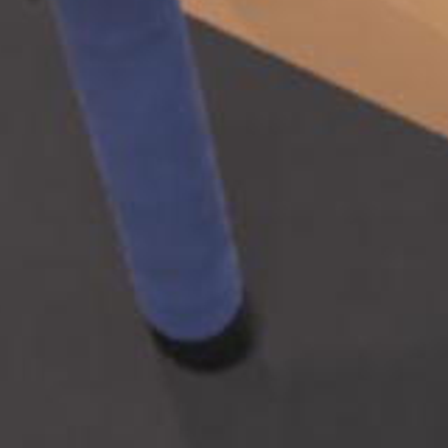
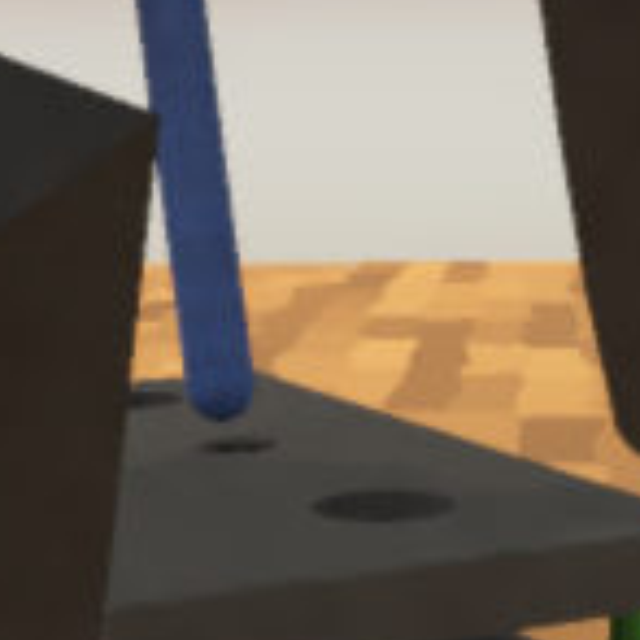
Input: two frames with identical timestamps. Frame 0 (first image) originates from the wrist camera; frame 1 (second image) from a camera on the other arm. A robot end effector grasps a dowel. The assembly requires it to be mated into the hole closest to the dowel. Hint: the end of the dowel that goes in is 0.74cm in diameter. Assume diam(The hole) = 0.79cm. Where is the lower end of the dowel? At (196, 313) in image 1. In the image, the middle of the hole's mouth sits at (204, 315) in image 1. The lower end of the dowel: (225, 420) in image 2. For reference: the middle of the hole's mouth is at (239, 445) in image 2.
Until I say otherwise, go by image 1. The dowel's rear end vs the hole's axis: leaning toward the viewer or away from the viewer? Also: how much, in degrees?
4° away
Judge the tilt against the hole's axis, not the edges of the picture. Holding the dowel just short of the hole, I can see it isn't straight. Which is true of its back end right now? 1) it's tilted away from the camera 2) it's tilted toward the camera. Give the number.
1
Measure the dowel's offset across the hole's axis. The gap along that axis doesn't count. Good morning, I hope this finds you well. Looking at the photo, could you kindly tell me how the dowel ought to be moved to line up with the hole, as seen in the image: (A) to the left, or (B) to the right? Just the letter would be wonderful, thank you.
B
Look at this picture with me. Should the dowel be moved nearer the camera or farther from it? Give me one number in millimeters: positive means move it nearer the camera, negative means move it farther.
-1.3 mm
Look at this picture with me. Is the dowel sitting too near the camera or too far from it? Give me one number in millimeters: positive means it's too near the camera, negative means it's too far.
+1.3 mm
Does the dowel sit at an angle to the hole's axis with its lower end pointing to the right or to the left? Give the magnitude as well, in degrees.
16° right
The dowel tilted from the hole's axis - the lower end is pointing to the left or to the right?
Right
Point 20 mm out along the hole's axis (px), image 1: (243, 189)
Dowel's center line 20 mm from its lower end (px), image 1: (153, 144)
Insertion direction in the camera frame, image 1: [-0.07, 0.63, 0.78]
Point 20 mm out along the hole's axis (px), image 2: (232, 252)
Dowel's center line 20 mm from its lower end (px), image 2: (200, 230)
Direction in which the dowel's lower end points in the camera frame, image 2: [0.13, 0.99, 0.08]
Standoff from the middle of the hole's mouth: 0.0027 m
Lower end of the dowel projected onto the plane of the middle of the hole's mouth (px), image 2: (226, 445)
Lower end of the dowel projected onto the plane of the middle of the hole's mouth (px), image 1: (191, 328)
